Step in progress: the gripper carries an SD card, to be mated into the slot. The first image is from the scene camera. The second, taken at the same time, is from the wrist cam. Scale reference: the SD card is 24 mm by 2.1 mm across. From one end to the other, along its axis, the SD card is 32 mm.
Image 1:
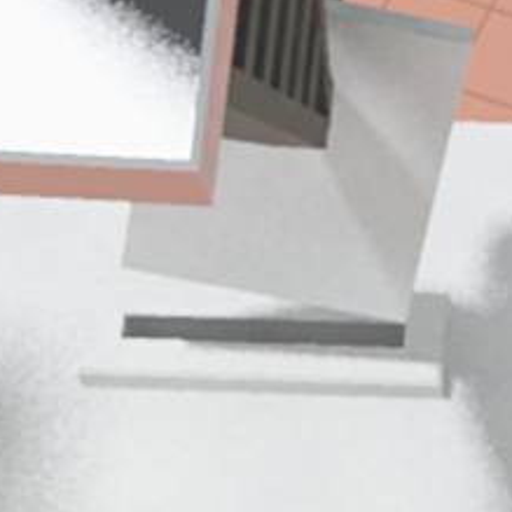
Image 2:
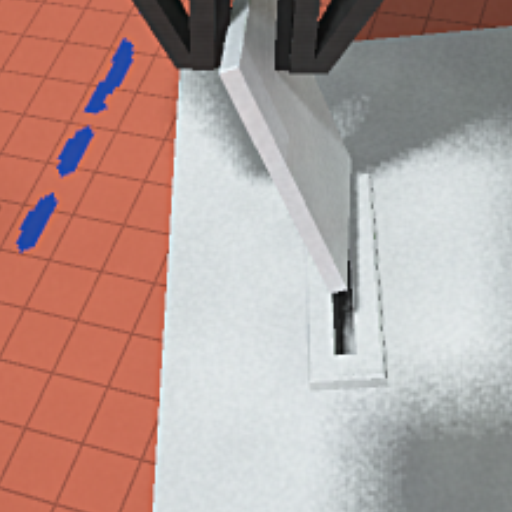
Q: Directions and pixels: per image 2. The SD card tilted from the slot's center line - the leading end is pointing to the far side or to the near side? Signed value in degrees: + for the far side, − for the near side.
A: -15
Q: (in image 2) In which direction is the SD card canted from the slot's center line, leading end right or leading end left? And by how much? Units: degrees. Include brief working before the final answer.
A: Leading end at [341, 223]
30 mm back along its center line: [246, 21]
If it were straight, that would be at [319, 48]
The difference has a component of 70.1 px left
At about 9.72 px/mm, that's 70.1 / 9.72 = 7.2 mm
Its top leans asin(7.2 / 30) = 14° that way, so its leading end points right
So: Right, 14 deg
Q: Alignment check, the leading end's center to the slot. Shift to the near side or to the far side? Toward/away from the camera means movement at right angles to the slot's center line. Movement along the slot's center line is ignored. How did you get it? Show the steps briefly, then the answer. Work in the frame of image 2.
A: Image 2: leading end at [341, 223], slot at [340, 269]
Image 1: leading end at [264, 288], slot at [263, 330]
Let g be the gap along the axis, d the offset away from image 2's camera, and s the offset to the right in image 2
s ≈ 0.9 mm
In image 2 it looks 5.6 mm out along the axis: 0.55 g + 0.83 d = 5.6
In image 1 it looks 3.3 mm out along the axis: 0.51 g - 0.22 d - 0.83 s = 3.3
Solving: g = 8.4 mm, d = 1.2 mm
So: Near side
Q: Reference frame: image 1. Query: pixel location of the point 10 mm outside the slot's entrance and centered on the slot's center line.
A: [248, 270]
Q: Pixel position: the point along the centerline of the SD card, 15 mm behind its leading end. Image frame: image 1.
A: [290, 160]
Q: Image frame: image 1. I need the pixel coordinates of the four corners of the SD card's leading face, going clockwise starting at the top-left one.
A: [123, 252], [407, 306], [404, 324], [119, 269]
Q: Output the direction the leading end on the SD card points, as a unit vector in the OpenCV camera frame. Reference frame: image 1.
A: [-0.23, 0.66, 0.72]
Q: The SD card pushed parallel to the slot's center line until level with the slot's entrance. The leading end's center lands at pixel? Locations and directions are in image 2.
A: [346, 261]
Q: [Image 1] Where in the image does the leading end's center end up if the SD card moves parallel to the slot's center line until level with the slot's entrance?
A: [277, 338]
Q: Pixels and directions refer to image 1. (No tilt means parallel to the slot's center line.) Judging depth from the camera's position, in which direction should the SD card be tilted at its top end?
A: Toward the camera's position
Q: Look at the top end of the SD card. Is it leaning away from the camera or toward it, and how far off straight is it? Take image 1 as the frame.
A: Away from the camera, 10 degrees
